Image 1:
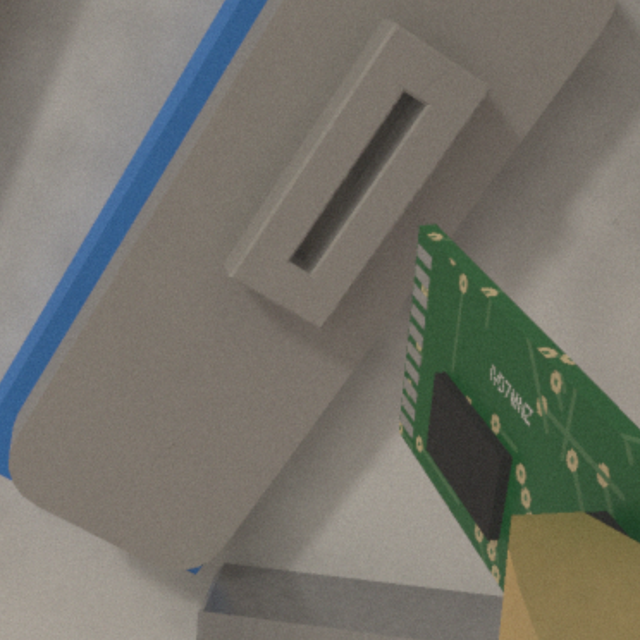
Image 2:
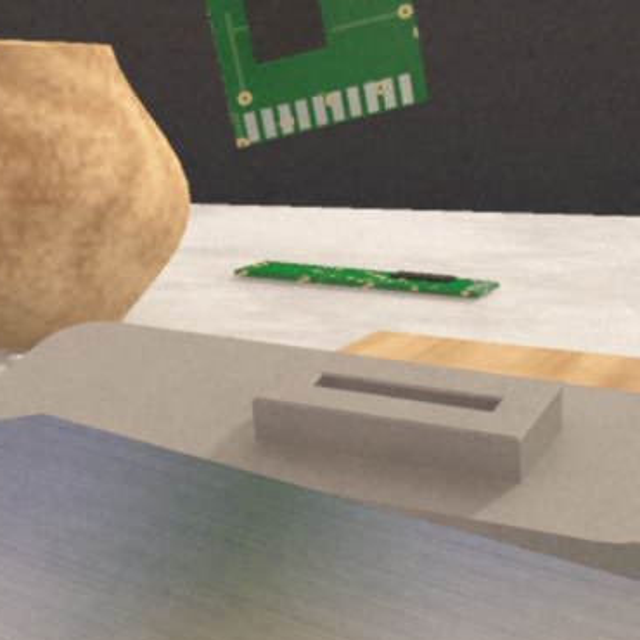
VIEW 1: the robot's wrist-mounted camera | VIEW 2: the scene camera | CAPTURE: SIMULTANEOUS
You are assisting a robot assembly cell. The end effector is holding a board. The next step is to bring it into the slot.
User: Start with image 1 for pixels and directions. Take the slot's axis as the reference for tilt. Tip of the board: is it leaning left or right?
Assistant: Left.
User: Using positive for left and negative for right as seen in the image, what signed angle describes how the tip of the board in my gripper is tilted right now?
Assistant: 6°
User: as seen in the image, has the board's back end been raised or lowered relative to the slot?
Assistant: it's been lowered.
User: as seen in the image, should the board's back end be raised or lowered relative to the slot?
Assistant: it should be raised.
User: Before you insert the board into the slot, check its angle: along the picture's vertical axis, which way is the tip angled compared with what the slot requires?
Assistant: Up
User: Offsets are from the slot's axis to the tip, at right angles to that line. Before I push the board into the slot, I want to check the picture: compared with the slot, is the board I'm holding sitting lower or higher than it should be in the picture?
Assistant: lower
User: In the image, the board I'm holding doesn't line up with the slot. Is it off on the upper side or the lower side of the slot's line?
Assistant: lower
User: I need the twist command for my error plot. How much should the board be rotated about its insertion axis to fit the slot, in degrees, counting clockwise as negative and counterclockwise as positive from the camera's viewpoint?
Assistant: -34°
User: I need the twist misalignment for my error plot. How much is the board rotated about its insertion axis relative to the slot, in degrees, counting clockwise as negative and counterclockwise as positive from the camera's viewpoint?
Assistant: 34°
